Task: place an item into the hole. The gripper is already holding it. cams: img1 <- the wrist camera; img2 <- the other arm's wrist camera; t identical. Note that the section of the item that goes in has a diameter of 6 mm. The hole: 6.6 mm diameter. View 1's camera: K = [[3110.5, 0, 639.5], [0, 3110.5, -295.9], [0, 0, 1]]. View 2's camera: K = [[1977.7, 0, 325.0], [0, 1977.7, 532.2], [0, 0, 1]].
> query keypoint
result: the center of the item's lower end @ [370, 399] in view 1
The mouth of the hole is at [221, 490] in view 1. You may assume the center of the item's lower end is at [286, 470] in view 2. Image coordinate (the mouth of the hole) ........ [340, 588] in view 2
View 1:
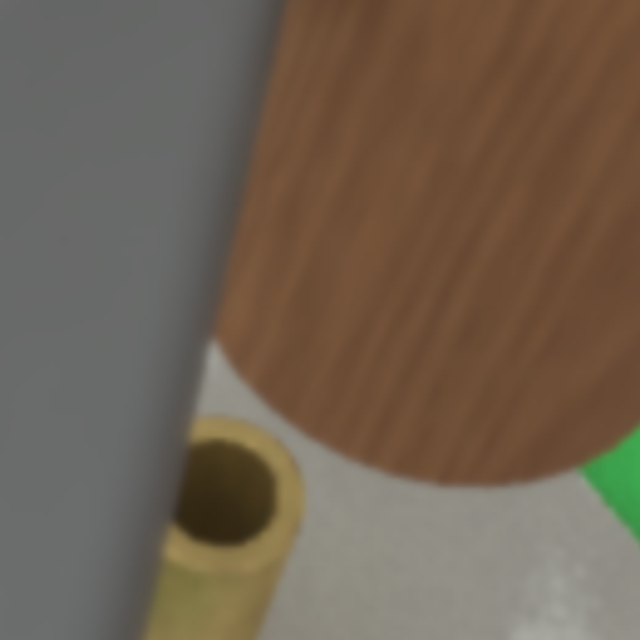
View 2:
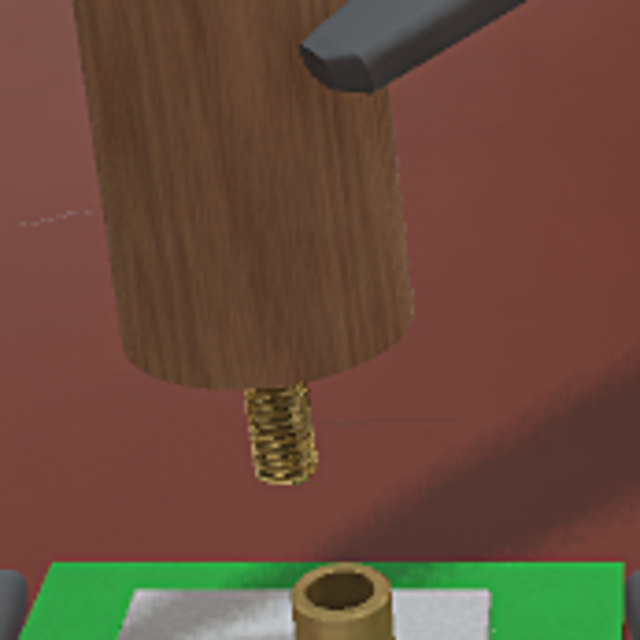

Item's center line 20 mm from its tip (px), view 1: [468, 193]
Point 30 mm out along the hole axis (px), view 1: [327, 184]
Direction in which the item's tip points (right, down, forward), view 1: [-0.30, 0.65, 0.69]
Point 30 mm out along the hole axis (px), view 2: [312, 305]
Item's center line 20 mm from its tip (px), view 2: [261, 275]
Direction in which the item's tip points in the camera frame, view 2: [0.10, 0.85, 0.51]
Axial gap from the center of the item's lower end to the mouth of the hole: 11 mm
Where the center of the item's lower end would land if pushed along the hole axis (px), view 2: [297, 566]
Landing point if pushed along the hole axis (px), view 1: [330, 499]
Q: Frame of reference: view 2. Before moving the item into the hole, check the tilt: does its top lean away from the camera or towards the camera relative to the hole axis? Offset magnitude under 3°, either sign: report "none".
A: none
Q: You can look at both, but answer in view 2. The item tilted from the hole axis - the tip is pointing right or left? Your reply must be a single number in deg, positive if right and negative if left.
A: 1
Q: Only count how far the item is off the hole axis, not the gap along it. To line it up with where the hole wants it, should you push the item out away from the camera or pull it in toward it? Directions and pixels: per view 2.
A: Pull in
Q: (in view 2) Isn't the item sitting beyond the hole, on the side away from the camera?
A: Yes
